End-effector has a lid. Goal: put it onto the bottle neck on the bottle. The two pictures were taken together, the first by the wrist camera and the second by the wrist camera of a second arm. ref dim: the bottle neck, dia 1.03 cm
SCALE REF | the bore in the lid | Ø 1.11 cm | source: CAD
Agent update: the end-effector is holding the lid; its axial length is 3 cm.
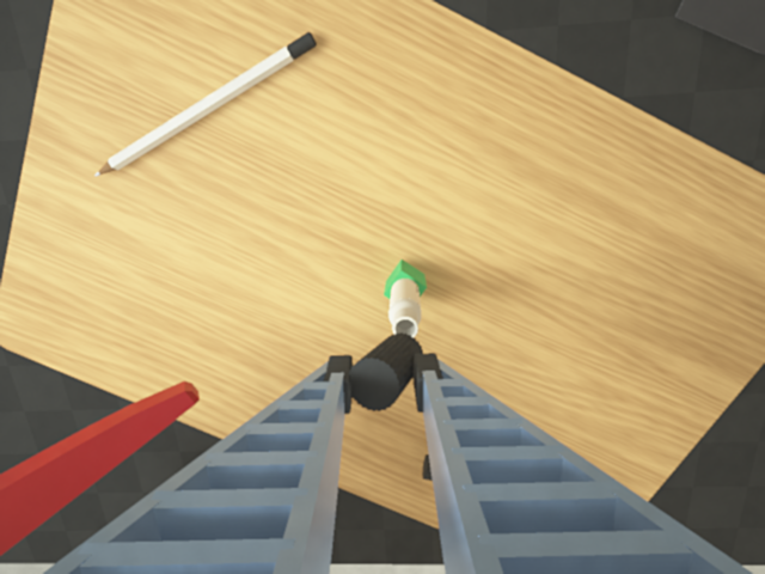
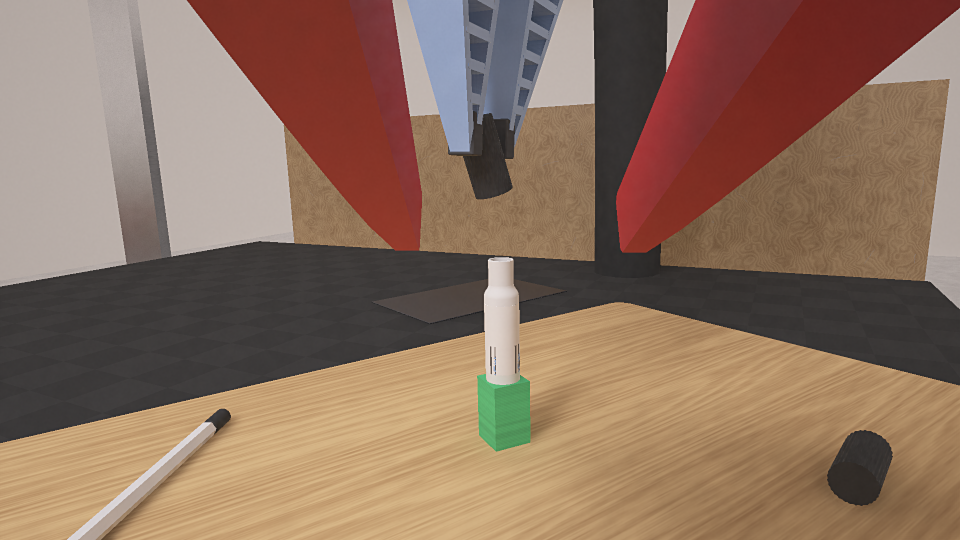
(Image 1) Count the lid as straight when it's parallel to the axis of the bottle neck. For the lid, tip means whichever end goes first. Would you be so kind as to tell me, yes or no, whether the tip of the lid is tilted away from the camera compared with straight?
Yes
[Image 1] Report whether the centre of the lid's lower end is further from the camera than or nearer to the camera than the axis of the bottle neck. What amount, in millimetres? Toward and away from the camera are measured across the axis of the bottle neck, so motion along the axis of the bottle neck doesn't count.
2 mm nearer
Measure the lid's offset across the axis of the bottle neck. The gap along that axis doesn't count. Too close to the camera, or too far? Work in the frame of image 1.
Too close.
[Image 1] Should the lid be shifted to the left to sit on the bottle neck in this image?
No
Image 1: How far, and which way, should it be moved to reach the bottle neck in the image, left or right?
1 mm right
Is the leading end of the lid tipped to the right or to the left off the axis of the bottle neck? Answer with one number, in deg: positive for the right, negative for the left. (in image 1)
+15
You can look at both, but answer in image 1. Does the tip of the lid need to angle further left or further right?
Further left
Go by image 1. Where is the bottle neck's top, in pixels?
[405, 328]
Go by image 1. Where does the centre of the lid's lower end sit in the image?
[401, 354]
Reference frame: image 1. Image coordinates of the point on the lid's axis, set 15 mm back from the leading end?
[388, 368]
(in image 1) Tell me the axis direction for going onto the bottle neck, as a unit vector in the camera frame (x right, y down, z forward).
[0.05, -0.29, 0.96]
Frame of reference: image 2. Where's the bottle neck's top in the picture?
[500, 259]
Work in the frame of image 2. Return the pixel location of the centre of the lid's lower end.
[494, 192]
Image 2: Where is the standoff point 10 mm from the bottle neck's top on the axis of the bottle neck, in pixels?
[500, 234]
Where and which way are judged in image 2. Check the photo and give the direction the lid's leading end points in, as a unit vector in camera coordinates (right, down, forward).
[0.29, 0.90, 0.33]
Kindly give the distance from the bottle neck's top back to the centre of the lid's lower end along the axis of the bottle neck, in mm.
27
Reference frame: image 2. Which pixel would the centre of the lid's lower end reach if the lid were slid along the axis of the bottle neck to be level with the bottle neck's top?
[495, 259]
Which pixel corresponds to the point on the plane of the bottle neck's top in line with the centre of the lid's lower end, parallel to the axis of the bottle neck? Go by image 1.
[402, 325]
